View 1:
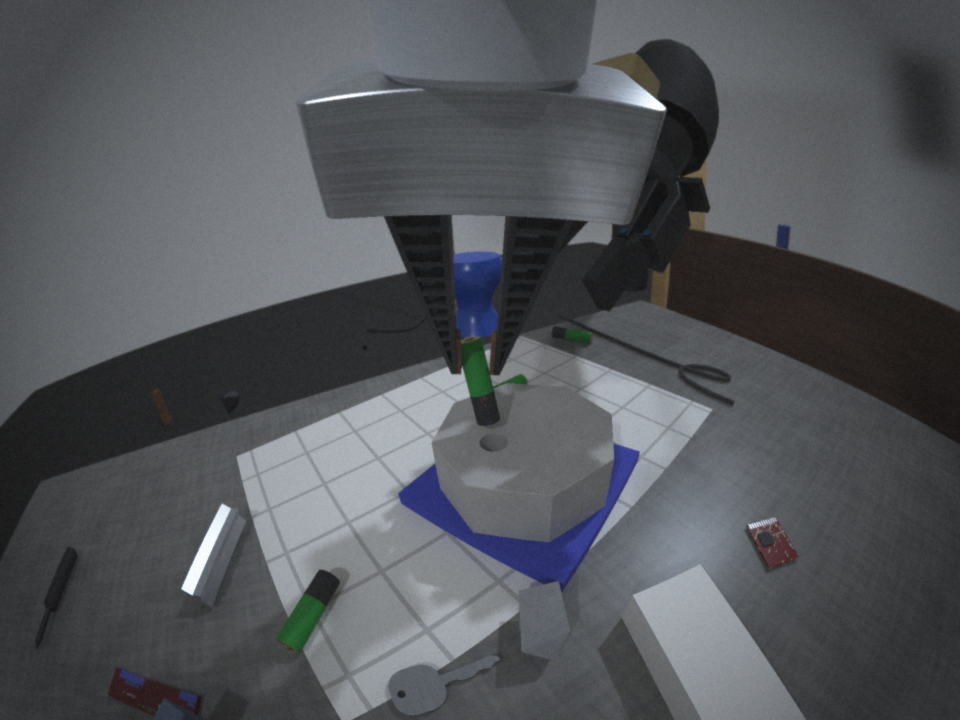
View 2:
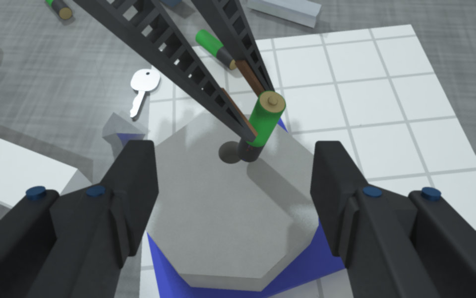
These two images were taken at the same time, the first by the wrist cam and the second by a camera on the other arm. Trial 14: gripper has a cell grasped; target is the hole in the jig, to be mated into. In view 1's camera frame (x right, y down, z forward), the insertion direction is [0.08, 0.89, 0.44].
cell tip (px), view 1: x=488, y=421
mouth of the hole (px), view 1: x=493, y=442
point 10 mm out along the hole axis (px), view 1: x=492, y=428
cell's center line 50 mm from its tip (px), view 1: x=468, y=339
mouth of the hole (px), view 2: x=231, y=152
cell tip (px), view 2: x=247, y=152
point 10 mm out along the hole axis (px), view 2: x=230, y=144
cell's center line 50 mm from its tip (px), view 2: x=272, y=101
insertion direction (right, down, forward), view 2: [0.05, 0.51, 0.86]
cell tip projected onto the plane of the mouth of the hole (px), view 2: x=248, y=158
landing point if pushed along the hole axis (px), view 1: x=489, y=430
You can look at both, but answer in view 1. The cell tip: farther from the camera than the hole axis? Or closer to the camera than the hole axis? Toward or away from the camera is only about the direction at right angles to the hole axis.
farther
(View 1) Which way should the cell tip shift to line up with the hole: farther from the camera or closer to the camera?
closer
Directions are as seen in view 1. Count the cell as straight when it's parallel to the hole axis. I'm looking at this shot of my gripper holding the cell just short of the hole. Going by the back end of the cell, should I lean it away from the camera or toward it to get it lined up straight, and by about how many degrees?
Toward the camera, 13°
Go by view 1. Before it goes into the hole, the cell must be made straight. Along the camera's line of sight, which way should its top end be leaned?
Toward the camera
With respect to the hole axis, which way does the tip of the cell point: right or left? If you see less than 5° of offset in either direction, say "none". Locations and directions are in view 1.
right
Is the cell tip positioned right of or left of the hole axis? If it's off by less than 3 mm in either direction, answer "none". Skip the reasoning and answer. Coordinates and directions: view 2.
right
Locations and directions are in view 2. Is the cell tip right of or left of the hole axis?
right
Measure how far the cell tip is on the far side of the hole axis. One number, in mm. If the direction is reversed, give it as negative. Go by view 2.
-5.4
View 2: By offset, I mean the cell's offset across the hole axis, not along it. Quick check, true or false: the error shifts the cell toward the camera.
True
